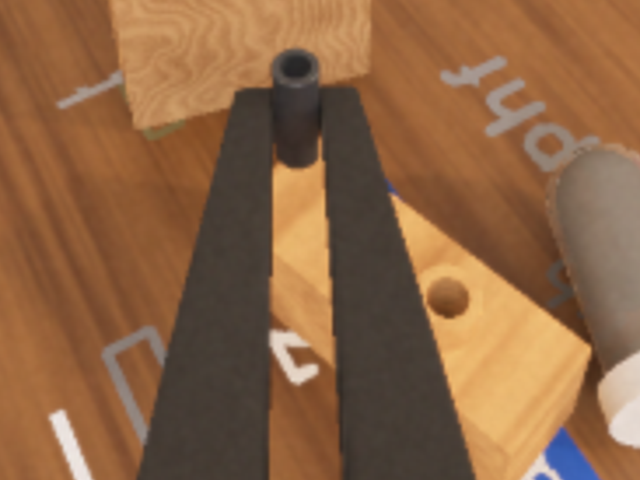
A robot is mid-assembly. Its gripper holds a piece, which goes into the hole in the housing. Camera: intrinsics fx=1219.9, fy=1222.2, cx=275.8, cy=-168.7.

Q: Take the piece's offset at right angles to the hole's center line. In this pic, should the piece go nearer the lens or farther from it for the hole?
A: Nearer
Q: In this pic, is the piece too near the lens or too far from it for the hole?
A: Too far
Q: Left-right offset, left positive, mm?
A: 25.7 mm
